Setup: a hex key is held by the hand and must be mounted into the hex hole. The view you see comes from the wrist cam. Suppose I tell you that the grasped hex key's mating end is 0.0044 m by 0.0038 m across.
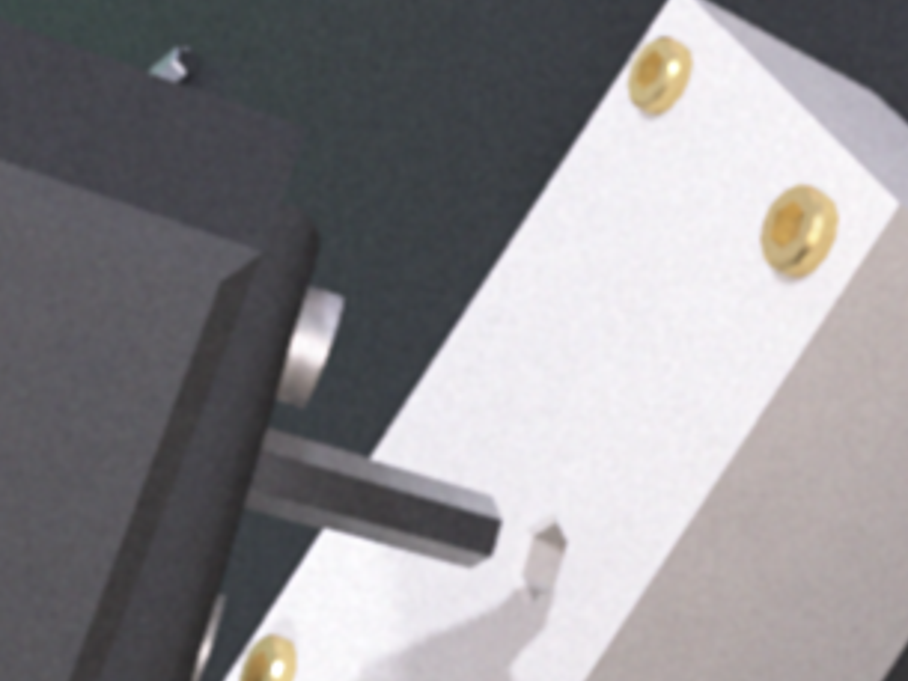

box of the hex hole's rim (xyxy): [517, 521, 562, 596]

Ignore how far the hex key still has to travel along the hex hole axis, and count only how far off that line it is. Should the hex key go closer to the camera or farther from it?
Farther

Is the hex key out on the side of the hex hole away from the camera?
No
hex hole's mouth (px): (539,558)

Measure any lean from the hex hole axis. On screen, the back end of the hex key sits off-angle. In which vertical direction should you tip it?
Up

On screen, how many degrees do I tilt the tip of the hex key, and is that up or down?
3°, down
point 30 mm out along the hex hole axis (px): (136,410)
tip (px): (485,533)
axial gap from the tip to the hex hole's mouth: 7 mm
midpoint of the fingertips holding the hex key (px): (52,368)
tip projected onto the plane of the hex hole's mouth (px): (573,565)
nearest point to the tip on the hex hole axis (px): (452,526)

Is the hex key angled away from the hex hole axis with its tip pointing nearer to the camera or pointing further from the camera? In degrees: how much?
0 degrees

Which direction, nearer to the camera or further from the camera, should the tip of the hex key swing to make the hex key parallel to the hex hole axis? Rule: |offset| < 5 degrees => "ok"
ok
